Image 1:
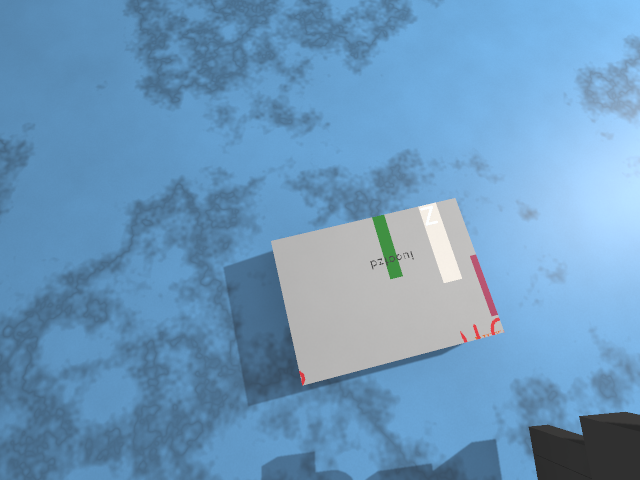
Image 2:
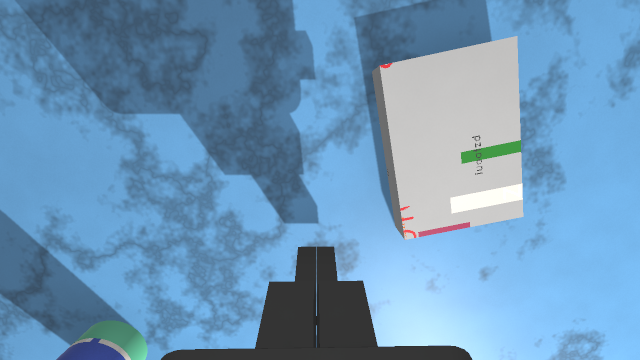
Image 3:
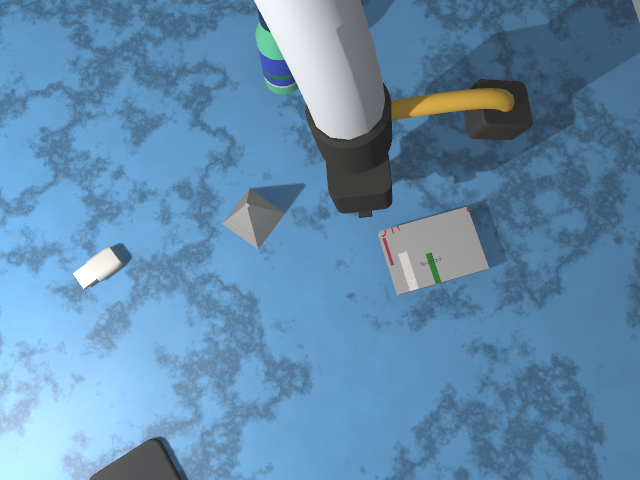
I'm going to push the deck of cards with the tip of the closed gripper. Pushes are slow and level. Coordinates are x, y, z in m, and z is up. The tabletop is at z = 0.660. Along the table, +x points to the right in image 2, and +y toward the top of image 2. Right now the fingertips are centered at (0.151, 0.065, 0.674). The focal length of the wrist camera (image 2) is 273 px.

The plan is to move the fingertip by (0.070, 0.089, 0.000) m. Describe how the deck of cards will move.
It slides, and turns clockwise by about 25° (seen from above).
